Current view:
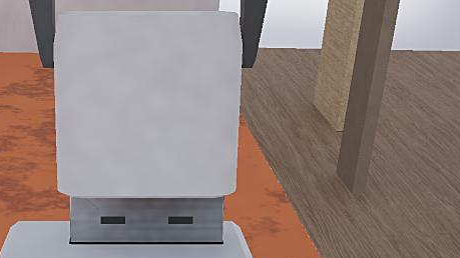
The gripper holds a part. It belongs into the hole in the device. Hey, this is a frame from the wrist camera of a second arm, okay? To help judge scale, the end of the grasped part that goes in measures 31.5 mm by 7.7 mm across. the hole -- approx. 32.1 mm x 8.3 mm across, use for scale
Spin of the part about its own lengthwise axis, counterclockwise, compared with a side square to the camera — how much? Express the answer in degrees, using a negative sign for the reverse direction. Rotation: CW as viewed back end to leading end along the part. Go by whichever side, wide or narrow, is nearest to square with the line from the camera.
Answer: 2
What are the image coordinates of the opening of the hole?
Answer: [146, 237]
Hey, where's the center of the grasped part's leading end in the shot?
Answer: [146, 236]
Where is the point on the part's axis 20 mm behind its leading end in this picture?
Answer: [146, 144]
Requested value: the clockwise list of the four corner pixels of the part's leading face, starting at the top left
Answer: [72, 230], [218, 230], [222, 243], [70, 243]
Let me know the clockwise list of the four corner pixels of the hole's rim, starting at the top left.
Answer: [71, 230], [219, 230], [224, 244], [68, 244]
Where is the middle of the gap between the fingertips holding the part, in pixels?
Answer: [147, 68]
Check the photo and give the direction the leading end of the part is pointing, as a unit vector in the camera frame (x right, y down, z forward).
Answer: [0.00, 0.95, 0.33]
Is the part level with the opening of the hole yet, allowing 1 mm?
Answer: yes
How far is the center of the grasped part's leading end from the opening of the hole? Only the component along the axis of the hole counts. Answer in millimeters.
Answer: 0.1 mm
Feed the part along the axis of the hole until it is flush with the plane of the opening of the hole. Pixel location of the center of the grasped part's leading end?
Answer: [146, 237]
